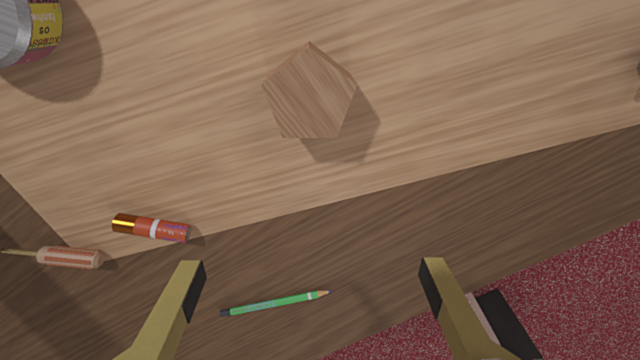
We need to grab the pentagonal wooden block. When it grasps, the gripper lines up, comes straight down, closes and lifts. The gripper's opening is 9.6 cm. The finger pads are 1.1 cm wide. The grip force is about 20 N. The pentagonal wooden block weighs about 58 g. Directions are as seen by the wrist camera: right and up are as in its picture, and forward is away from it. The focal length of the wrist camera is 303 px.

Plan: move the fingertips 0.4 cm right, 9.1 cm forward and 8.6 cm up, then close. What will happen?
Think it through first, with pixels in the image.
Open fingertips: (256, 117) and (384, 116)
Their height above the table: 2.0 cm
Way in: clear.
The fingers overlap it by 1.8 cm from their tips.
Width at the pads: 4.6 cm
Once gripped, the pads press on it about 20° from head-on.
Weight: about 58 g
Center of mass: (309, 93), 1.7 cm horizontally from the middle of where it's gripped
The pads can hold that.
Answer: It's held firmly, and lifts cleanly.
